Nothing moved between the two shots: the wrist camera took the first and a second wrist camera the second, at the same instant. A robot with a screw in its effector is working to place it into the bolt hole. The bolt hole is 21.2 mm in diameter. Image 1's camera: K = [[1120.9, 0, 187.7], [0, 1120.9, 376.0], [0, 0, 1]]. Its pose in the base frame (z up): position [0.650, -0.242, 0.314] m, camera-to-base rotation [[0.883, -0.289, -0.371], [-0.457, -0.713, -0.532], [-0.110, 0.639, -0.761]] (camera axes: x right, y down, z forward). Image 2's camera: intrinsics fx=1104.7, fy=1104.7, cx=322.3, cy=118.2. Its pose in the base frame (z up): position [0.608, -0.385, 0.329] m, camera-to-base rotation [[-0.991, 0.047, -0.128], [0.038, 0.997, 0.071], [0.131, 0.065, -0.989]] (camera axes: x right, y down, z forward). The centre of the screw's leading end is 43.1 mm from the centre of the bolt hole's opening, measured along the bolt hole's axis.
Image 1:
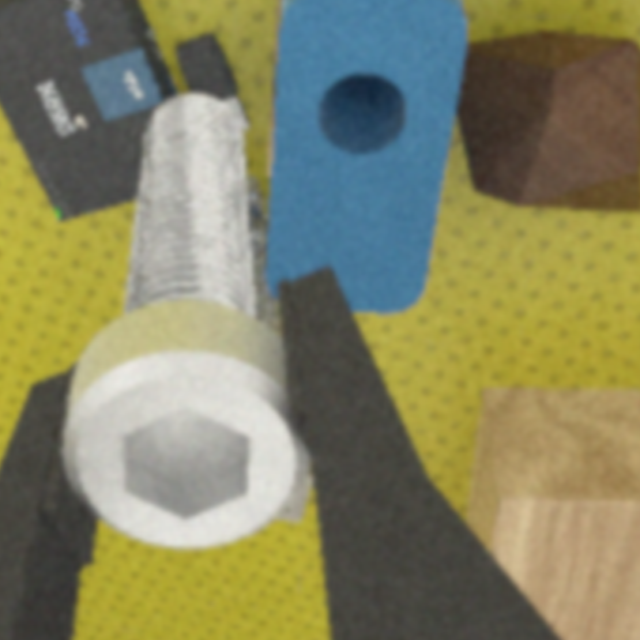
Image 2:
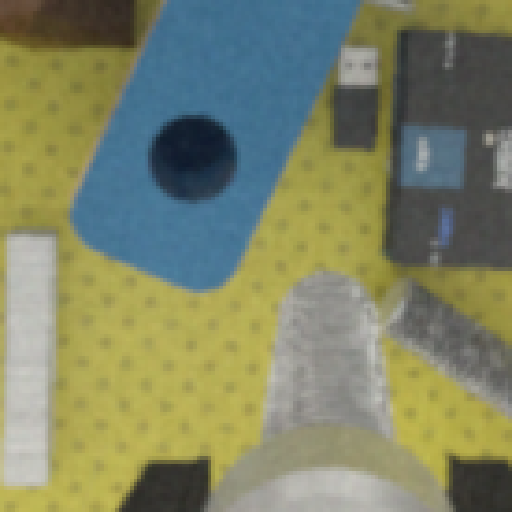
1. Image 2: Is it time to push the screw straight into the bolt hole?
No. Swing the screw's rear end 8 degrees right and 3 degrees up in the image, pivoting on its tip. Move the screw 26.2 mm left and 28.1 mm up in the image. Then slide it straight in.

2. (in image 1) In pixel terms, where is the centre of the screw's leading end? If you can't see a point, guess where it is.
(193, 138)

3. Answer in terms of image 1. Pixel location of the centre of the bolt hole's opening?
(362, 114)

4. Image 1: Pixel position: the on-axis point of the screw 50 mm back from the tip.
(191, 253)

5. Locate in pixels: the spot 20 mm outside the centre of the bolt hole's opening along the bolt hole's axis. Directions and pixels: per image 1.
(362, 155)

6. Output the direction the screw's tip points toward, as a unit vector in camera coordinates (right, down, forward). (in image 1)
[0.01, -0.56, 0.83]

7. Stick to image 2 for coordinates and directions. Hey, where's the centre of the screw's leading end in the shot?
(327, 316)

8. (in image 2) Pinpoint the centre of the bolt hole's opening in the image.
(193, 158)

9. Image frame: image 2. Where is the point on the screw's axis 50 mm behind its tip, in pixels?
(328, 411)

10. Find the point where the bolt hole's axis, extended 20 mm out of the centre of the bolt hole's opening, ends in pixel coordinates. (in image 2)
(194, 168)

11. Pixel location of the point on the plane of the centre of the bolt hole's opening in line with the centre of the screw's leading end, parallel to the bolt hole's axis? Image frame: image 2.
(303, 273)

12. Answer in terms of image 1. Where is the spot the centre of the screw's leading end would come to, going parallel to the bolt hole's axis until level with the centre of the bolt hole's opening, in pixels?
(213, 50)

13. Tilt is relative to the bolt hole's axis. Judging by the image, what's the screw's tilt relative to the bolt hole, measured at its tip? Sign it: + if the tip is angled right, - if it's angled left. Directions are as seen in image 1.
-5°

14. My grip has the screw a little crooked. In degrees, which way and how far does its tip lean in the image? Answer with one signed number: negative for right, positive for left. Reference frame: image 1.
5°

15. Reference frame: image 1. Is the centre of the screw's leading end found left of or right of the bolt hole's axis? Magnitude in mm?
Left, 36.1 mm

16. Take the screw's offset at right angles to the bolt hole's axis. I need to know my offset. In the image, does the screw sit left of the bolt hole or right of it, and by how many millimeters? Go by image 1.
Left of it, 36.1 mm

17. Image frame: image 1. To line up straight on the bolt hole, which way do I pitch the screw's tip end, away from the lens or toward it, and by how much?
Toward the lens, 6°

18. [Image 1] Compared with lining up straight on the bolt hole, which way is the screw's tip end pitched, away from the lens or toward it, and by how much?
Away from the lens, 6°
